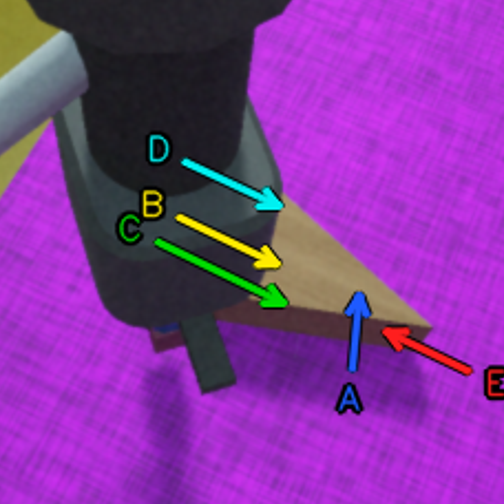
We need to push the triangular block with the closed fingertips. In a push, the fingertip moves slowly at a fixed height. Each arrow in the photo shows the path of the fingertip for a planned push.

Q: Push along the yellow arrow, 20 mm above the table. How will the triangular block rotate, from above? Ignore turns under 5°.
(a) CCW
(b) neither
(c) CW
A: b
